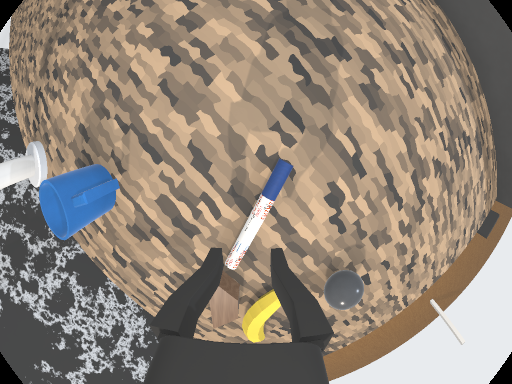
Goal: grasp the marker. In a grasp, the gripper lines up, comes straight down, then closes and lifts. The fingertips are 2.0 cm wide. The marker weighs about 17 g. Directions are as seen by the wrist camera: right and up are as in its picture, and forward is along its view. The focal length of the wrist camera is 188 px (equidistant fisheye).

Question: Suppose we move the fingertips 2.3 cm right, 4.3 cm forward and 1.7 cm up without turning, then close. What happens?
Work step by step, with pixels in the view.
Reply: Open fingertips: [250, 229] and [288, 229]
Their height above the table: 1.2 cm
Way in: a finger hits the marker at [248, 235].
Answer: A finger hits the marker on the way in.

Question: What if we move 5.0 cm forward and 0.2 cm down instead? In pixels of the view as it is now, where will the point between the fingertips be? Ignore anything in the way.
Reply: [248, 244]

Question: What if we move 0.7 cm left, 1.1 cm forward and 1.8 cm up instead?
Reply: [239, 235]
